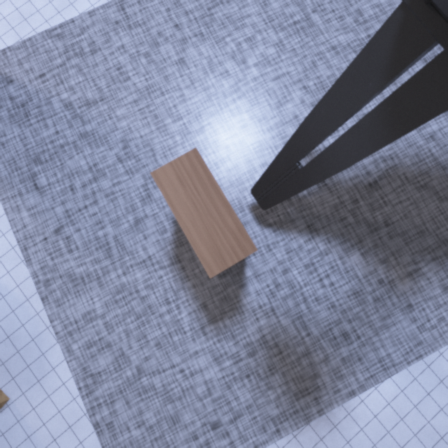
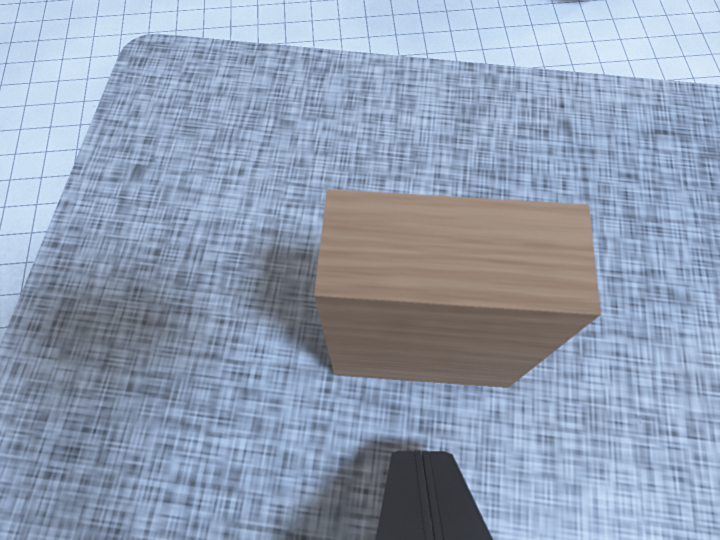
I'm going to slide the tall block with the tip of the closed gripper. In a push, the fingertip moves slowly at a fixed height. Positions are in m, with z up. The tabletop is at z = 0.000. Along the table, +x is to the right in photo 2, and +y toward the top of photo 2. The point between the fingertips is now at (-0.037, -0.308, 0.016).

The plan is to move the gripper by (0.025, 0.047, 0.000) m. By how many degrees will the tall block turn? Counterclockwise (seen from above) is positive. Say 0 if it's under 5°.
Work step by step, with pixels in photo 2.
The push goes from (421, 456) to (491, 305).
In photo 2, it goes mostly up.
The center of mass is at (434, 308). Projected to the push's height, it's at (426, 331).
The push's line passes right of the center of mass.
Pushing up, right of the center of mass, turns it counterclockwise.
Answer: 40

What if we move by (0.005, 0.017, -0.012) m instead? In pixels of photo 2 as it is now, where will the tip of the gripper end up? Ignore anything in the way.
(429, 403)

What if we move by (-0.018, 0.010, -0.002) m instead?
(360, 421)

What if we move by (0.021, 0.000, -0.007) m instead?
(487, 457)
